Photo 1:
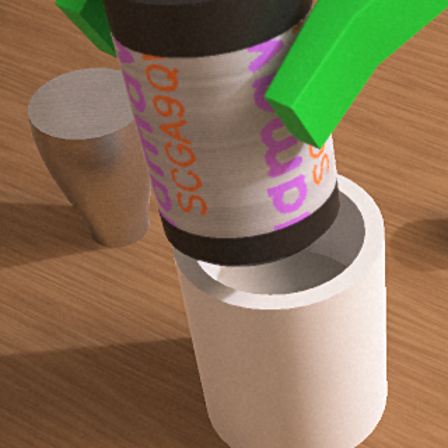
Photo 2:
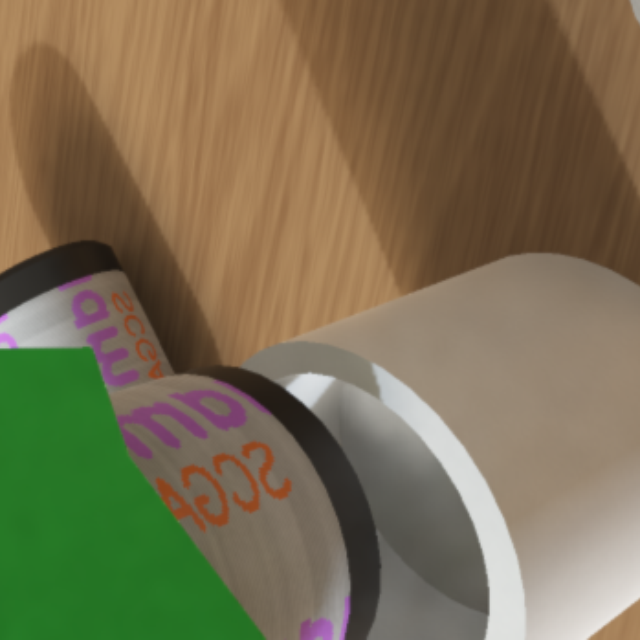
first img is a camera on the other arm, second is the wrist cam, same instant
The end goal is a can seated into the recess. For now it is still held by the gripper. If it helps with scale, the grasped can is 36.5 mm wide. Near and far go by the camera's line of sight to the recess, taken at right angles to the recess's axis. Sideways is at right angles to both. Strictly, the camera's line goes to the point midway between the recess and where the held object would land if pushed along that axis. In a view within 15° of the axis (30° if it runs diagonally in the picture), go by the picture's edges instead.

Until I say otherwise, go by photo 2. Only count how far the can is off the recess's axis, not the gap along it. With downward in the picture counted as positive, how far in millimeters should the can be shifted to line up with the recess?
+6.0 mm
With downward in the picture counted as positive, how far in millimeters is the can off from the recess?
-6.0 mm
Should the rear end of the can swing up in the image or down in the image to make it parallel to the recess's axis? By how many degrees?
down, 1°
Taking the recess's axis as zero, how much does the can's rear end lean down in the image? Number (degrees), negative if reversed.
-1
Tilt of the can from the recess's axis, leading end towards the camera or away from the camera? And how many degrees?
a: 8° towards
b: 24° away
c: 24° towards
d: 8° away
d
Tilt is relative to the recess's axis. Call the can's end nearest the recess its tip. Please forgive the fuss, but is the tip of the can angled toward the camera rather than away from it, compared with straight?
No
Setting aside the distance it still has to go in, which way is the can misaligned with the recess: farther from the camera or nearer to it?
Farther
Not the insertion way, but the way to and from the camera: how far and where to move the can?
3.8 mm closer to the camera
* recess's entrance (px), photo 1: (278, 232)
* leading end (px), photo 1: (253, 218)
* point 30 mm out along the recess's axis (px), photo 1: (265, 117)
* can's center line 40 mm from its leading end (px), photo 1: (216, 35)
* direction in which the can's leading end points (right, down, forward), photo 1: [0.09, 0.72, 0.69]
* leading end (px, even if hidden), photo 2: (255, 512)
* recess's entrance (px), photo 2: (348, 527)
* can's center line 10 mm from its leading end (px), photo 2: (205, 535)
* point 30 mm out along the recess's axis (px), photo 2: (176, 620)
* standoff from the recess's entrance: 9.2 mm
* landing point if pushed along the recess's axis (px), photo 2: (303, 489)
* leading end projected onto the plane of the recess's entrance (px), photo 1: (257, 251)
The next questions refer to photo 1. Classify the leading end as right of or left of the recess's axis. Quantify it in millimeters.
left, 4.9 mm
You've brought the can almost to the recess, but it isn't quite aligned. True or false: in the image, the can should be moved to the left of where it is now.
False
